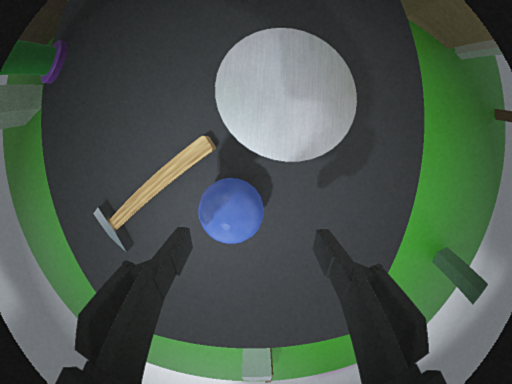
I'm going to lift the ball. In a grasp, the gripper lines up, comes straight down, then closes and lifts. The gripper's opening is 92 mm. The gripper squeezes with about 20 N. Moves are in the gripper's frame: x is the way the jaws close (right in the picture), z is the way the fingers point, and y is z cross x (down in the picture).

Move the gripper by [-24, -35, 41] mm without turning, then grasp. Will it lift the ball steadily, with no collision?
No.
